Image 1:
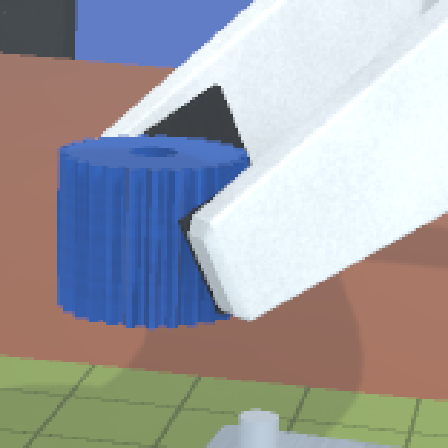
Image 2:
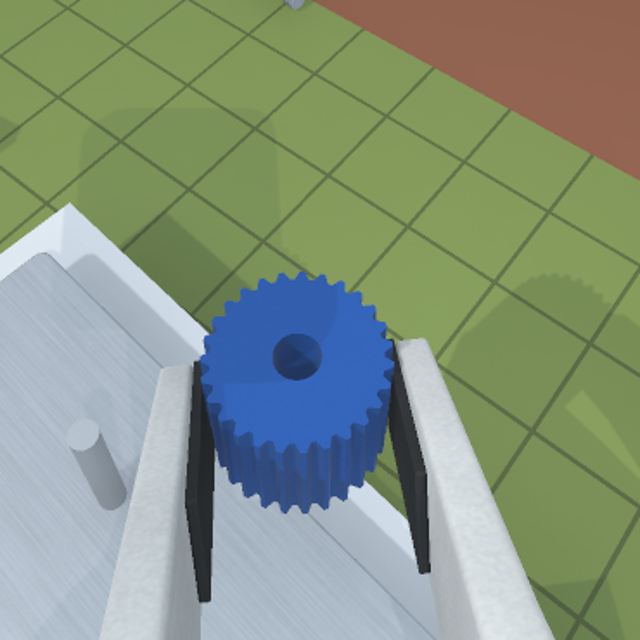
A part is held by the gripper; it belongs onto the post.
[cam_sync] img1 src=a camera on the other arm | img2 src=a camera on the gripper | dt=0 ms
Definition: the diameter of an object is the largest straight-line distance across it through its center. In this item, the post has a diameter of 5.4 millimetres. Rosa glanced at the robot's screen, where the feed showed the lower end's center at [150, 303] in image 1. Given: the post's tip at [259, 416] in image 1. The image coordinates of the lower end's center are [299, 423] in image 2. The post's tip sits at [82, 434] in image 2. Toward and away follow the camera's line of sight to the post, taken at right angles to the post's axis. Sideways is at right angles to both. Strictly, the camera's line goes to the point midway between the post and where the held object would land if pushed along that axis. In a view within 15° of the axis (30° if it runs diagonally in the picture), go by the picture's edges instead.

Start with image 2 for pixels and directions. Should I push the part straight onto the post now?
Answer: No. Shift the part 33.6 mm left and 14.0 mm farther from the camera. Then slide it straight on.
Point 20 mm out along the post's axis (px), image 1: [267, 275]
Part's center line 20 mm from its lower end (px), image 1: [153, 174]
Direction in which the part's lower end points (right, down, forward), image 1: [-0.02, 0.95, 0.32]
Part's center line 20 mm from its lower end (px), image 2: [297, 366]
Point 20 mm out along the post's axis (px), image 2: [56, 381]
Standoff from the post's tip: 5.8 mm
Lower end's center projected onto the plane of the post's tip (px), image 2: [300, 438]
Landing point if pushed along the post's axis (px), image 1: [148, 339]
